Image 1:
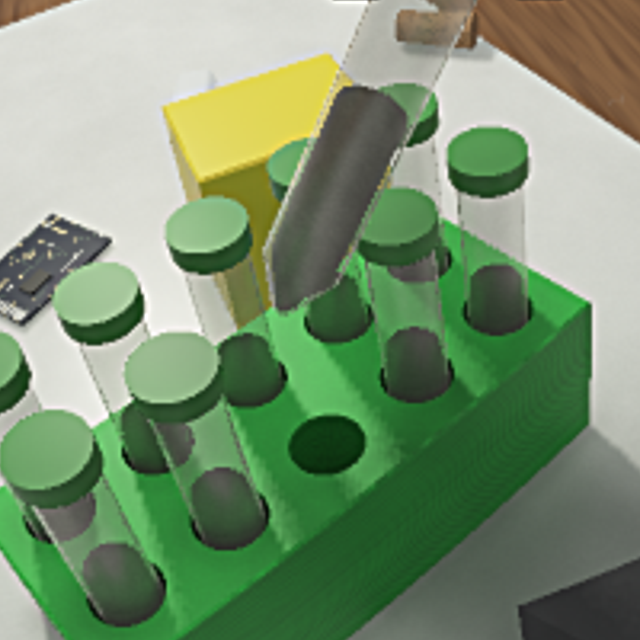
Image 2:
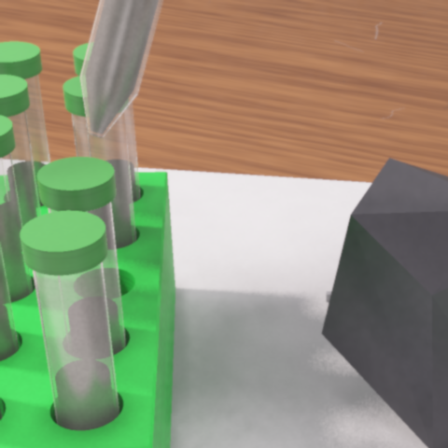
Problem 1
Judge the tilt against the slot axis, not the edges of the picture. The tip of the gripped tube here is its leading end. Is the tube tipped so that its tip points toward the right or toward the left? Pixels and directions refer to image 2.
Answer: Its tip points toward the left.
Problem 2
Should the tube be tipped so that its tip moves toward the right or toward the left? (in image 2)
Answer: Its tip should move toward the right.
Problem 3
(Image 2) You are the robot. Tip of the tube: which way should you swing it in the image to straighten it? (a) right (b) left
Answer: a
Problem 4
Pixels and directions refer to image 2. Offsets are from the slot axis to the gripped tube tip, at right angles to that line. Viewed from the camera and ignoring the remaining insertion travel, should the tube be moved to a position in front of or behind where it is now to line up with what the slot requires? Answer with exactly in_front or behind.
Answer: behind
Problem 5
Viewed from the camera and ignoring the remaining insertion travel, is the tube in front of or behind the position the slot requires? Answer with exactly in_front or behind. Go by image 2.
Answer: in_front
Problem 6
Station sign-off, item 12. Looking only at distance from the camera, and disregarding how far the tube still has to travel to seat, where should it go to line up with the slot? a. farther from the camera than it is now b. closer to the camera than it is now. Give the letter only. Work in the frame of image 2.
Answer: a
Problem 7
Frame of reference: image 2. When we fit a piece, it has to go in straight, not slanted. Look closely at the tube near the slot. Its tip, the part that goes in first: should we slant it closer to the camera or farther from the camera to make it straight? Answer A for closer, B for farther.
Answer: B
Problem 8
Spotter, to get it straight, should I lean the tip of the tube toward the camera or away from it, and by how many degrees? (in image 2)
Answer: Away from the camera, 18°
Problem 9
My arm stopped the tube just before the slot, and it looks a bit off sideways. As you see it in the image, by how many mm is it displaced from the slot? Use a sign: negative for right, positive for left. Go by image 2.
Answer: -1.8 mm
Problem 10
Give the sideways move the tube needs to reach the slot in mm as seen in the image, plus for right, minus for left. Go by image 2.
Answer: -1.8 mm
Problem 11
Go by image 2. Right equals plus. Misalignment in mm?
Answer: 1.8 mm
